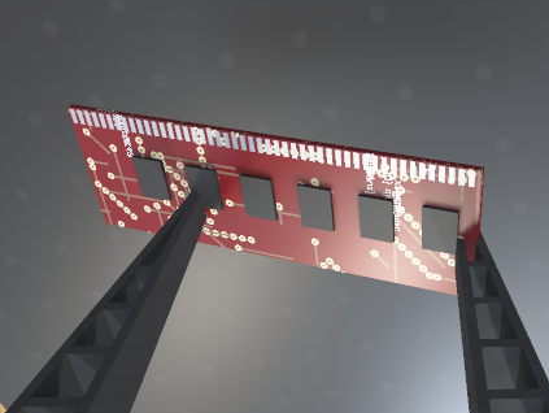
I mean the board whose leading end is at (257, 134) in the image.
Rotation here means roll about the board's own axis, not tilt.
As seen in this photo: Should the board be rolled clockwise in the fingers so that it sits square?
no
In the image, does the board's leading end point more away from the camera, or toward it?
toward
